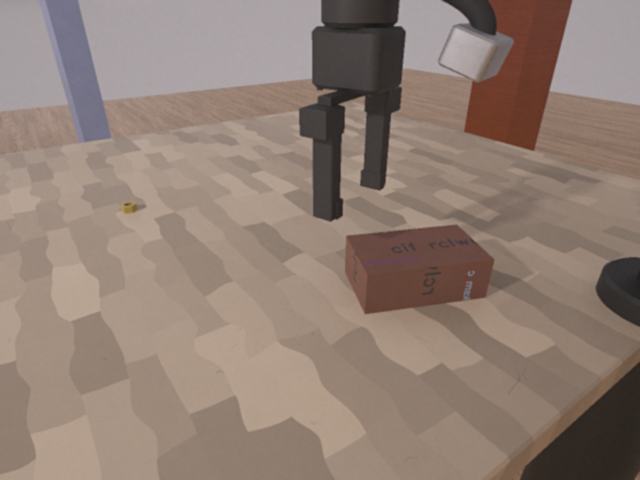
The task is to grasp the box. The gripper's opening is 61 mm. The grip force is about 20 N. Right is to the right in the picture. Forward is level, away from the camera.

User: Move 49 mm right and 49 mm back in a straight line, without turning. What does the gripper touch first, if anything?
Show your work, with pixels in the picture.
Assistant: Path of the gripper's tip: [352, 200] to [422, 226]
Height above the table: 74 mm to 74 mm
Nothing is in the way.
Answer: Nothing
